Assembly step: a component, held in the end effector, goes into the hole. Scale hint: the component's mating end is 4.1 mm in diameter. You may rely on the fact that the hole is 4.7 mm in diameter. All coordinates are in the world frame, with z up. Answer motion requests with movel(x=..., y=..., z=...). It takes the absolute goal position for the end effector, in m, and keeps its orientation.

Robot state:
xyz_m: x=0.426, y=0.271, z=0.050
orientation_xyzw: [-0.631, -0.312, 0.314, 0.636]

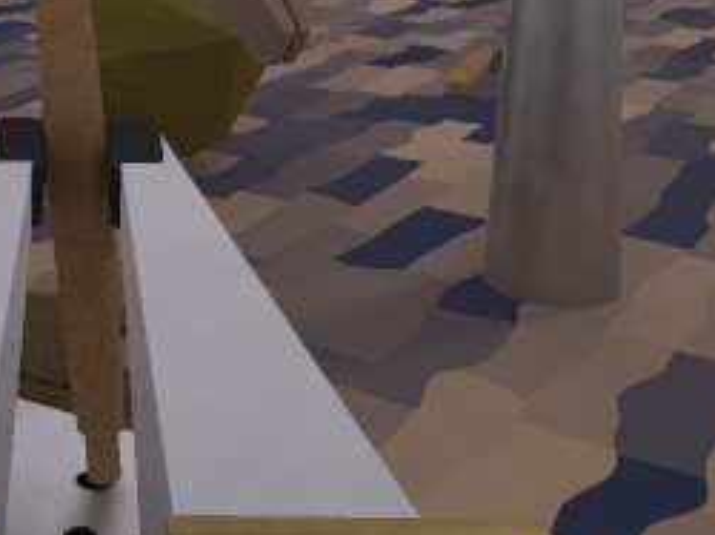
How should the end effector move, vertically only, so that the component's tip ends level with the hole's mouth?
movel(x=0.426, y=0.271, z=0.049)
